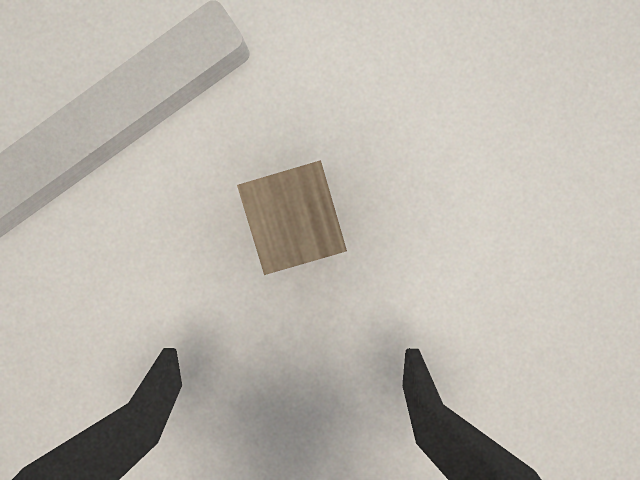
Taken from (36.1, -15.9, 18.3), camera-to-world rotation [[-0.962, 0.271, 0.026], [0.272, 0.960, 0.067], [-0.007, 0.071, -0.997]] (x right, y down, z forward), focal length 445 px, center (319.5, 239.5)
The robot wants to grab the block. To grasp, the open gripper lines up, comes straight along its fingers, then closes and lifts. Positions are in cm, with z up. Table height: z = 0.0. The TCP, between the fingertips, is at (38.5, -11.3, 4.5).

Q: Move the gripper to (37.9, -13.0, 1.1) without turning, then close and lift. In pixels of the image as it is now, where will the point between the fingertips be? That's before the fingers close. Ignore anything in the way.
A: (299, 291)

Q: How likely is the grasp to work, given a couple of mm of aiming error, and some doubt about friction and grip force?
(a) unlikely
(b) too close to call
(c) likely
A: a
